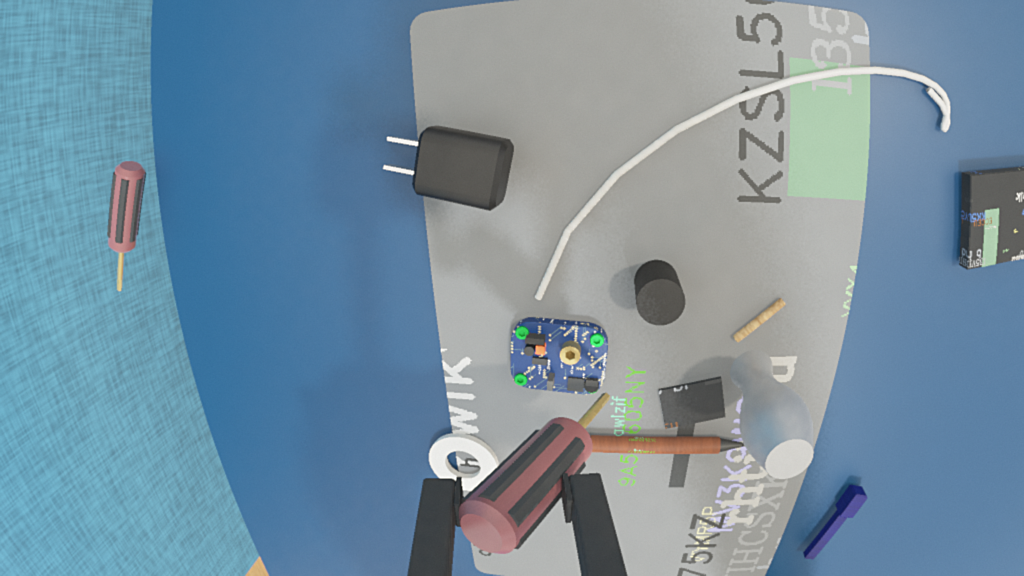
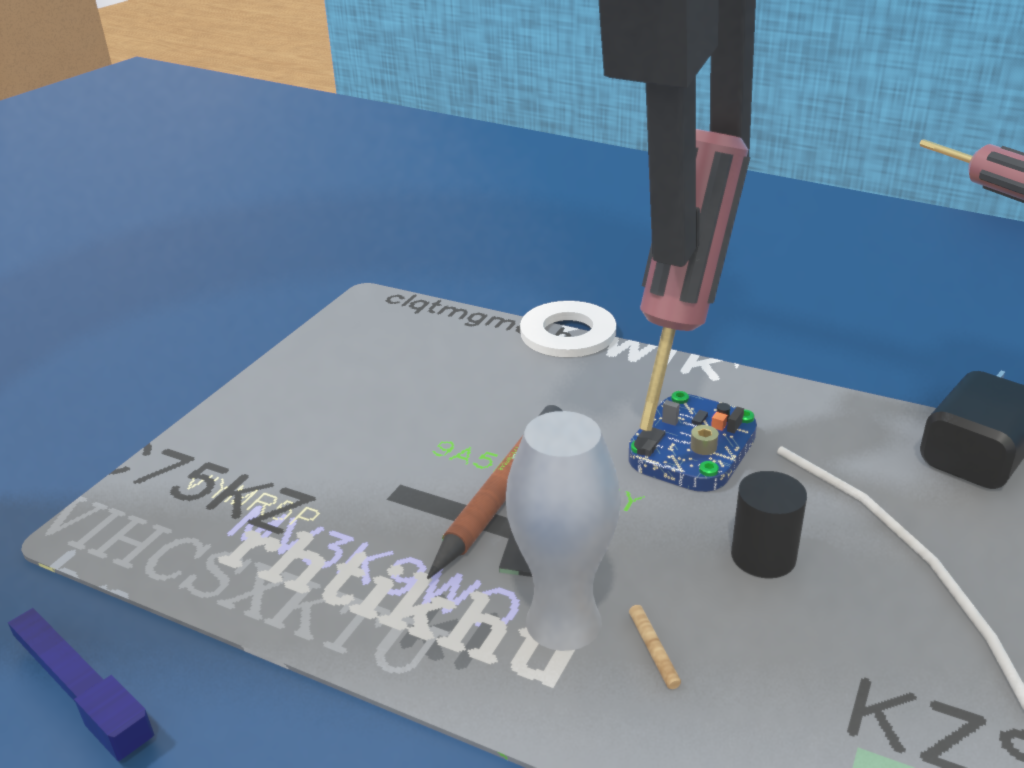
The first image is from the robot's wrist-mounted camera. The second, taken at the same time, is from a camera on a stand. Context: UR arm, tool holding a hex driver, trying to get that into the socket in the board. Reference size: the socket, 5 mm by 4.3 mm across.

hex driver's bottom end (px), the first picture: [606, 396]
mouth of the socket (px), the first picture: [570, 355]
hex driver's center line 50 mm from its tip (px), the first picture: [555, 454]
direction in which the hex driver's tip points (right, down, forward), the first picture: [0.53, -0.26, 0.81]
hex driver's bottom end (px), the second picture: [645, 429]
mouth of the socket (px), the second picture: [704, 432]
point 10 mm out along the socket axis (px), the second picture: [707, 409]
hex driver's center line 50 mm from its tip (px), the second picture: [679, 285]
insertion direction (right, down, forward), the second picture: [0.03, 0.83, 0.55]
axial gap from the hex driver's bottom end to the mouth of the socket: 8.4 mm
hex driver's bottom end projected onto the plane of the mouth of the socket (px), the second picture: [644, 448]
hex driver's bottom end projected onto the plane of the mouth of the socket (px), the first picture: [606, 386]

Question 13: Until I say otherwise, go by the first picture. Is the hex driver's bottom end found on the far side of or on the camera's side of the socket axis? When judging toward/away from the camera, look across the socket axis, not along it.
far side

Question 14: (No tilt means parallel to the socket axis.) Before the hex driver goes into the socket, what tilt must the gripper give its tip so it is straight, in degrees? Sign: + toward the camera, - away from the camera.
+2°

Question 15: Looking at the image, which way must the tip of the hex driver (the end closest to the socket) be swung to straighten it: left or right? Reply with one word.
left

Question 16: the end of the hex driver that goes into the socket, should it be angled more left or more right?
left

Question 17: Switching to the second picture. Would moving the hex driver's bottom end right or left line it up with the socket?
right
